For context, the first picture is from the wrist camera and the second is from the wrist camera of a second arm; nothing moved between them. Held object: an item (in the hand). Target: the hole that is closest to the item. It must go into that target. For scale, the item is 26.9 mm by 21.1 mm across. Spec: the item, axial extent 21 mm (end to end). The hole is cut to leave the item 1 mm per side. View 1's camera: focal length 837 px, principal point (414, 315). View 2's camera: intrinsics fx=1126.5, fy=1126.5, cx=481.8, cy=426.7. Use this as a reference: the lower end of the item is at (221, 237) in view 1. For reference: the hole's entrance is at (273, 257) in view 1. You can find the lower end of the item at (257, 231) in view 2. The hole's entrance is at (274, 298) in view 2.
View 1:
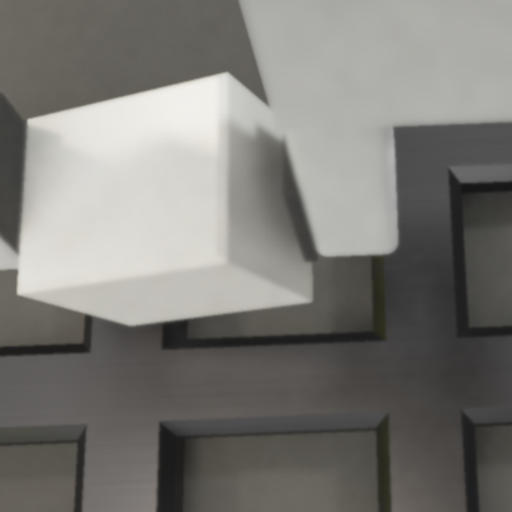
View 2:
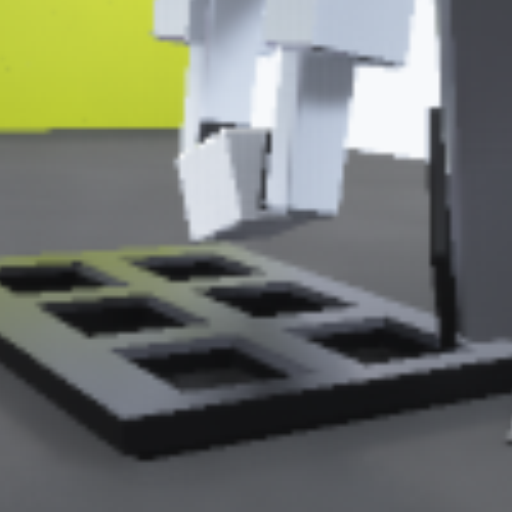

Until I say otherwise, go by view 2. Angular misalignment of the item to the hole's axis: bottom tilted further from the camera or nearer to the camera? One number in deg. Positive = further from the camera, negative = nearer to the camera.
-16

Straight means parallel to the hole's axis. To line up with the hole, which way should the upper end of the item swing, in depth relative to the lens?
Toward the lens

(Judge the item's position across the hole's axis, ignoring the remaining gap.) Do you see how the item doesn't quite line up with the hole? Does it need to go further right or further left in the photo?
It needs to go further right.

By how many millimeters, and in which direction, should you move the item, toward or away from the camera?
2.8 mm toward the camera

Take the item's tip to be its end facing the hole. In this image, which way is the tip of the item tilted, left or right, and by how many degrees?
Right, 10 degrees

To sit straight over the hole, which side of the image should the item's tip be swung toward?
Left
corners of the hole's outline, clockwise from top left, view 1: (179, 189), (368, 181), (372, 328), (175, 336)
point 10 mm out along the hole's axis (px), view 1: (261, 235)
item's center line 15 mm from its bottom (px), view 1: (150, 201)
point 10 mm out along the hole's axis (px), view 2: (274, 256)
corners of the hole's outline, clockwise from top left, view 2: (202, 290), (286, 282), (348, 305), (260, 315)
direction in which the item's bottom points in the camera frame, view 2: [0.17, 0.98, 0.08]
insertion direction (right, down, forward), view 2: [-0.06, 0.95, 0.32]
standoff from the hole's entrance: 15.5 mm
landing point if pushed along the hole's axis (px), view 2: (258, 295)
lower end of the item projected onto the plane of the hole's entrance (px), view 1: (245, 271)
